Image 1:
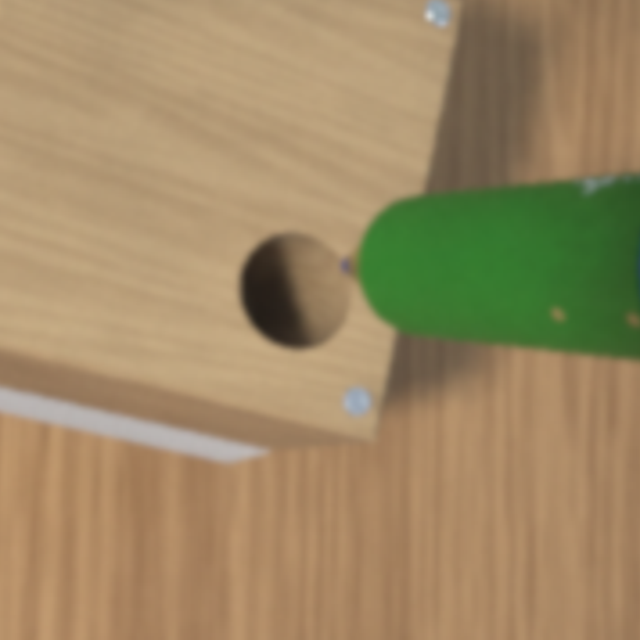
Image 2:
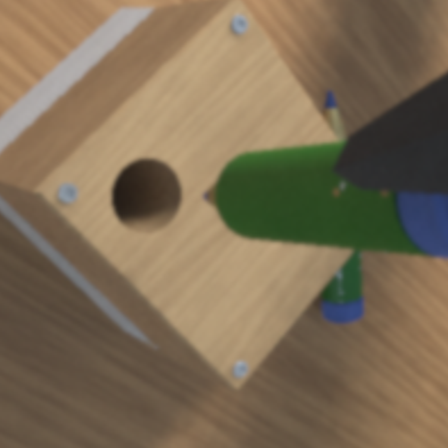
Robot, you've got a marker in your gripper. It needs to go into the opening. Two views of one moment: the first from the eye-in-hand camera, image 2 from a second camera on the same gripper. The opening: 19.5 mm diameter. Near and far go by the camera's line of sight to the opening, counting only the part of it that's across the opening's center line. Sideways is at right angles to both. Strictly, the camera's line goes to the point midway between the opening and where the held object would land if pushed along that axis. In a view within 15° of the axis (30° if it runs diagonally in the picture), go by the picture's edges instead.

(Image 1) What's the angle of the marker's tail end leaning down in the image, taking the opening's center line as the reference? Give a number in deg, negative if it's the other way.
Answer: 7.5
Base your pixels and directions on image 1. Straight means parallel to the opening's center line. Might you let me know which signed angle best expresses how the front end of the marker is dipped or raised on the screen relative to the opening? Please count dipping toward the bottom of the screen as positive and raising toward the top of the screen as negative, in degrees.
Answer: -7.5°
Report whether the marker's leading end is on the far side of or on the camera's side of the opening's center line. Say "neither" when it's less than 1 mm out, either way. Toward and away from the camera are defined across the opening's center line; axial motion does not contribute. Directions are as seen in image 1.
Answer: camera's side
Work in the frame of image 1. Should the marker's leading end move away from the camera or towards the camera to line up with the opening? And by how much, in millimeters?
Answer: away, 3 mm
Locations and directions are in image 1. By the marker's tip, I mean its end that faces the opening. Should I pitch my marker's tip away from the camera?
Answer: No.
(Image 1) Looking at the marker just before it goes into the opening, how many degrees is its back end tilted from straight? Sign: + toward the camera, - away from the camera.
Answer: +5.1°
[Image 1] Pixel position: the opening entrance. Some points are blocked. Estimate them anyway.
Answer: [296, 290]
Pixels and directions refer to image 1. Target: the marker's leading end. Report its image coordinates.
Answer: [347, 265]
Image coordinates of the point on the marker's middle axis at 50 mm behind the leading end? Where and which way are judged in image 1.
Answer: [515, 266]
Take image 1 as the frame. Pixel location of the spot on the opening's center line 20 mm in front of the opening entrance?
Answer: [346, 273]
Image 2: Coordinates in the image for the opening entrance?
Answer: [147, 195]
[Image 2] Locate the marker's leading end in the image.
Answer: [206, 195]
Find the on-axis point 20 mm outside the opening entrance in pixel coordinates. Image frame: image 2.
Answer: [183, 204]
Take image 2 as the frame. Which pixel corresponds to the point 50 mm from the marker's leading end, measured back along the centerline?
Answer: [314, 195]
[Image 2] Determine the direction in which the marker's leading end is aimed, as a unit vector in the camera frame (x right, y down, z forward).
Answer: [-0.51, -0.06, 0.86]
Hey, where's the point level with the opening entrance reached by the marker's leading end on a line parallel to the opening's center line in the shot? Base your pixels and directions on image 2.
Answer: [153, 184]
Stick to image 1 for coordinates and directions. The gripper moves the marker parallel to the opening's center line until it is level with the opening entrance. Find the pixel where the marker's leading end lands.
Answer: [276, 291]
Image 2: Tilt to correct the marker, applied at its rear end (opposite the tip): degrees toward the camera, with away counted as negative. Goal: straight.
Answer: -7.7°
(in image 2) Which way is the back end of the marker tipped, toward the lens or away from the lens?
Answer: Toward the lens
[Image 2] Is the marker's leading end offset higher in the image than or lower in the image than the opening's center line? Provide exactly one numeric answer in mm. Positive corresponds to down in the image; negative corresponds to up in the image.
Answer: -3
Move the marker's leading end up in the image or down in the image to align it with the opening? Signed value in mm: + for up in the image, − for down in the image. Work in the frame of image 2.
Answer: -3
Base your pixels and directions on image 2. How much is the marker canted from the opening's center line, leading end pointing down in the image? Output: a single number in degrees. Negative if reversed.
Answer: 4.8
